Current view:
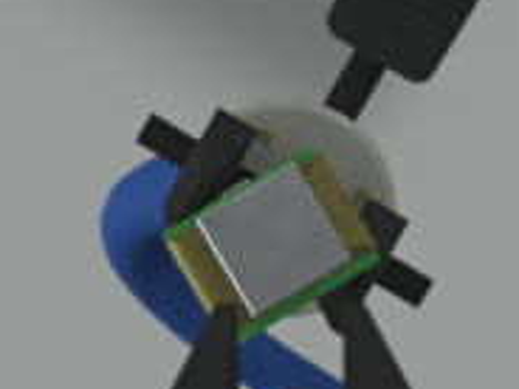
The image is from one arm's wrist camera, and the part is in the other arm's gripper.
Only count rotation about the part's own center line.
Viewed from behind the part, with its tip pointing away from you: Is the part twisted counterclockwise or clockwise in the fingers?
counterclockwise

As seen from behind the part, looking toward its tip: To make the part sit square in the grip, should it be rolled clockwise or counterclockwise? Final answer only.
clockwise

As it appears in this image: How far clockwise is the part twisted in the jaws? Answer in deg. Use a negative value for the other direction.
28.8
